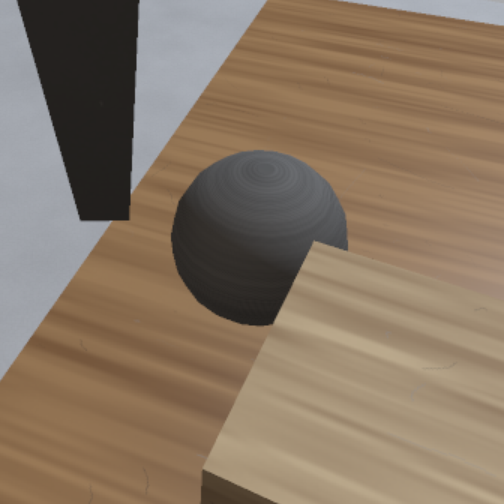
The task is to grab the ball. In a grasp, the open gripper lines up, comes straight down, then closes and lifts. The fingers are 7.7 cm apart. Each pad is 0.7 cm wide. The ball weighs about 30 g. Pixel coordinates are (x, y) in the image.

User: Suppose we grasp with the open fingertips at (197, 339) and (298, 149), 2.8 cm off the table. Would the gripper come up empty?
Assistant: No.
